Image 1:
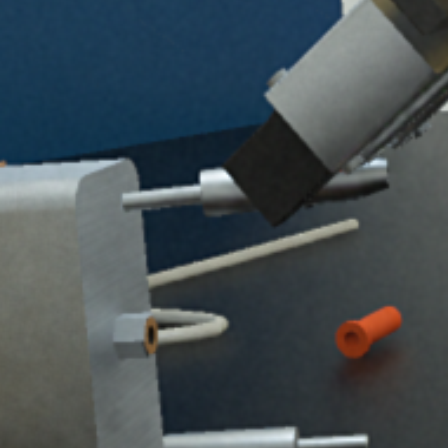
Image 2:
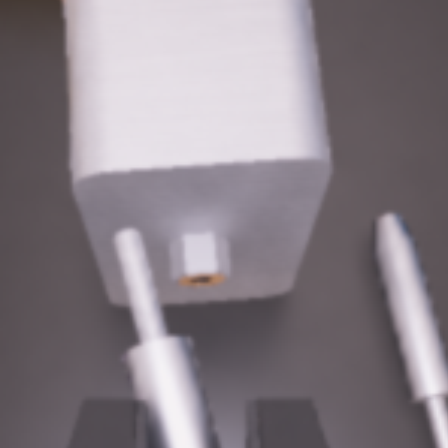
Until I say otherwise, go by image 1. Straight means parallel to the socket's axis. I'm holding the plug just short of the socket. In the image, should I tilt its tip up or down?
Up
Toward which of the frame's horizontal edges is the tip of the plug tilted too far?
Toward the bottom edge
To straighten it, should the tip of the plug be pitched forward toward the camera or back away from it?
The tip should be pitched back away from the camera.
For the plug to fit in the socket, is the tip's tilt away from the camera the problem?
No
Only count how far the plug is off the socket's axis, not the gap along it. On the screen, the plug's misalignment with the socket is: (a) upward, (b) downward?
(a) upward
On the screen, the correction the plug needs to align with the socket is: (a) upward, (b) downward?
(b) downward
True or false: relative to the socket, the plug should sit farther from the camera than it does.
True
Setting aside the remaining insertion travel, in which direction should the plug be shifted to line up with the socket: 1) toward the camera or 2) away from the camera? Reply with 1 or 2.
2
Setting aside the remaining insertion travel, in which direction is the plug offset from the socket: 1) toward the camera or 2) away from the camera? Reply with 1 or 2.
1
